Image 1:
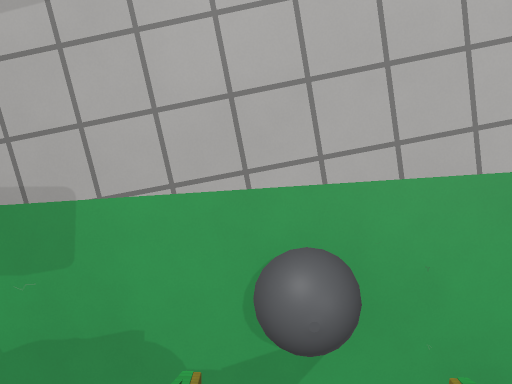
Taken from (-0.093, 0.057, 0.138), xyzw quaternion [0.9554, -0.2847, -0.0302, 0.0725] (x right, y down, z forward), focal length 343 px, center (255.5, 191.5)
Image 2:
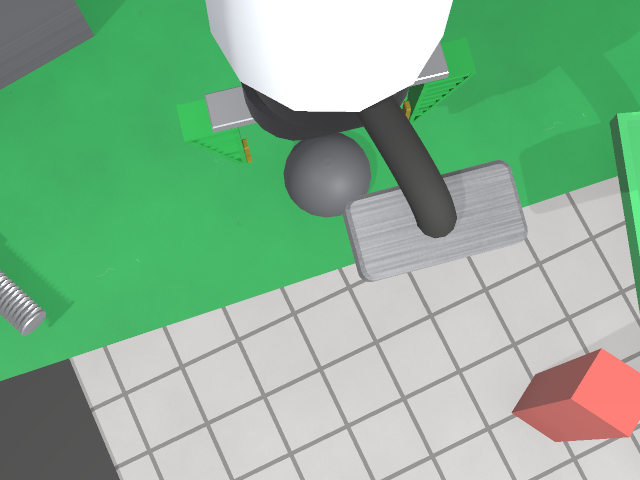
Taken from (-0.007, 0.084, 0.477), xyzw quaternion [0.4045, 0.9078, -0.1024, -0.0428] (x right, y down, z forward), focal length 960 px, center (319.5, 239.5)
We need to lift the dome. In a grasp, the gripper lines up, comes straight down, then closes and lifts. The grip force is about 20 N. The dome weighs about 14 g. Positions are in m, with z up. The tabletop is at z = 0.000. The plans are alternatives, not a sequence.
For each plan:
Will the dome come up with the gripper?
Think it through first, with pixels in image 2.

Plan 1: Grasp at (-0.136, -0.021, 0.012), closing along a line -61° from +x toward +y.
Open fingertips: (269, 108) and (408, 139)
Their height above the table: 0.012 m
Way in: clear.
Between the pads: nothing. They close 0.003 m to the side of it.
Answer: No

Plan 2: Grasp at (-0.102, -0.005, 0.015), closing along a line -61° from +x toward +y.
Open fingertips: (247, 174) and (389, 205)
Their height above the table: 0.015 m
Way in: clear.
The fingers overlap it by 0.004 m from their tips.
They meet a corner or a slope.
That's too steep for friction to hold.
Answer: No
